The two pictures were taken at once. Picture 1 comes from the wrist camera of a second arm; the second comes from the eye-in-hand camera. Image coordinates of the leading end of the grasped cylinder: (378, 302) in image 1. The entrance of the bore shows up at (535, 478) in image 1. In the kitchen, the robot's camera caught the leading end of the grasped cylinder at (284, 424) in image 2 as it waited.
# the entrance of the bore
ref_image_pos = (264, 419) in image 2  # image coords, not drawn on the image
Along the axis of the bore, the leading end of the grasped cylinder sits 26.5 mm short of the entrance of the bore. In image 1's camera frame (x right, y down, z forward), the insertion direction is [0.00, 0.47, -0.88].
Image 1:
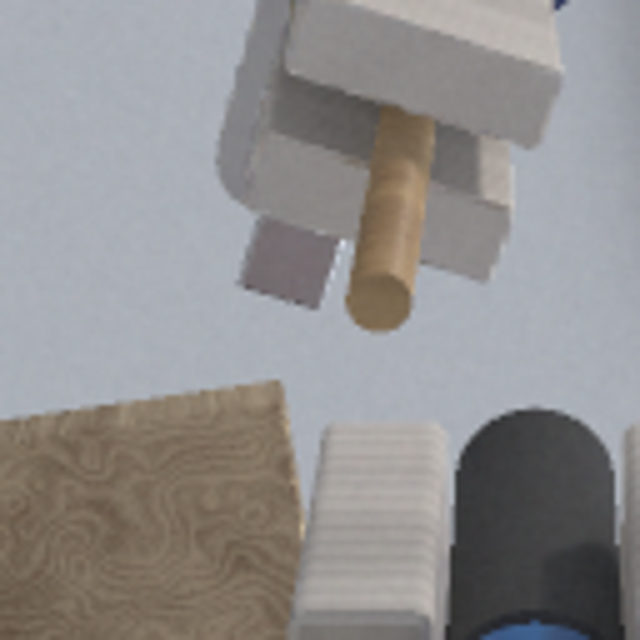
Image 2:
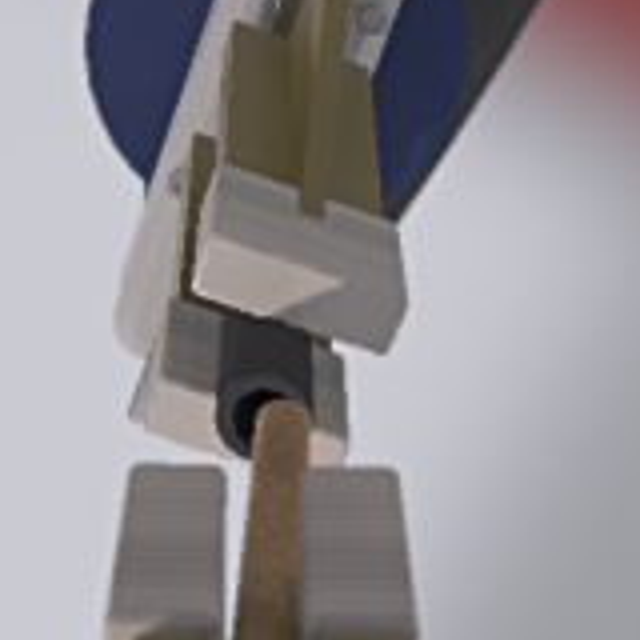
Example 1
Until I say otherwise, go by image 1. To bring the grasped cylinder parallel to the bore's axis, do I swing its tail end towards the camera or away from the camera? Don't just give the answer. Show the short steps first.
Tip at (378, 302)
30 mm back along its center line: (401, 160)
If it were straight, that would be at (397, 173)
The difference has a component of 13.2 px towards the camera
At about 11.26 px/mm, that's 13.2 / 11.26 = 1.2 mm
Its tail end leans asin(1.2 / 30) = 2° that way, so its tip points away from the camera
So: away
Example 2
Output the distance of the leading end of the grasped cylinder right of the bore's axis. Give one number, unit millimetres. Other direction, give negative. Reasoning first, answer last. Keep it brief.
Tip at (378, 302), bore at (535, 478)
Gap along the axis ≈ 26.5 mm
Pushed straight in, it lands at (357, 449)
Its miss has a component of 179.2 px left
Scale that way ≈ 15.13 px/mm
Offset = 179.2 / 15.13 = 11.8 mm
So: -11.8
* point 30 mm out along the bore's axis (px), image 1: (535, 311)
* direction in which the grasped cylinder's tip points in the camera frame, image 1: [-0.01, 0.50, -0.86]
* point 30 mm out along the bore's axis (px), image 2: (262, 556)
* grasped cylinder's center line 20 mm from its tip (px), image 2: (274, 527)
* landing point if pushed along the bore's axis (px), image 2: (283, 314)
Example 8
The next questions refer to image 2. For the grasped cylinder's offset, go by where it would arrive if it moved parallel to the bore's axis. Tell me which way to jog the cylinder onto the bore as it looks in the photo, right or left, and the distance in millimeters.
Left, 1.9 millimeters
